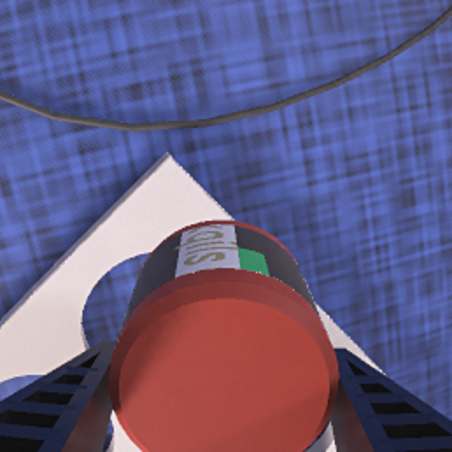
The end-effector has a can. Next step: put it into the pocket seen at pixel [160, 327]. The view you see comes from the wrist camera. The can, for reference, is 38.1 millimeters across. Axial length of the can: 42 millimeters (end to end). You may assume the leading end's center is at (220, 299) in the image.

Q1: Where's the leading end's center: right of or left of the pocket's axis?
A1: right
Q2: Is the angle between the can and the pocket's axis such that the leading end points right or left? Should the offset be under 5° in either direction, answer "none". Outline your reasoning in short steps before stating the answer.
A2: Leading end at (220, 299)
30 mm back along its center line: (222, 362)
If it were straight, that would be at (252, 362)
The difference has a component of 27.4 px left
At about 5.59 px/mm, that's 27.4 / 5.59 = 4.9 mm
Its back end leans asin(4.9 / 30) = 9° that way, so its leading end points right
Answer: right
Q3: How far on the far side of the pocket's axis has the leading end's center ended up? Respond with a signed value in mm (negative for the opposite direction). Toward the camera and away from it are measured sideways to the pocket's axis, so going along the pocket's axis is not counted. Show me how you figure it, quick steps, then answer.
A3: Leading end at (220, 299), pocket at (160, 327)
Gap along the axis ≈ 32.8 mm
Pushed straight in, it lands at (197, 254)
Its miss has a component of 56.4 px closer to the camera
Scale that way ≈ 3.31 px/mm
Offset = 56.4 / 3.31 = 17.0 mm
Answer: -17.0
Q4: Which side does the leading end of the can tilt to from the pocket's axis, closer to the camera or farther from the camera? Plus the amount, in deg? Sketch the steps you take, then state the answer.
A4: Leading end at (220, 299)
30 mm back along its center line: (222, 362)
If it were straight, that would be at (252, 362)
The difference has a component of 8.6 px closer to the camera
At about 4.77 px/mm, that's 8.6 / 4.77 = 1.8 mm
Its back end leans asin(1.8 / 30) = 3° that way, so its leading end points farther from the camera
Answer: 3° farther
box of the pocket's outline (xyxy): [81, 251, 238, 394]
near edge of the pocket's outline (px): (134, 256)
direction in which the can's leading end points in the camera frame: [0.01, -0.25, 0.97]
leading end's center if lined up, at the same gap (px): (175, 384)
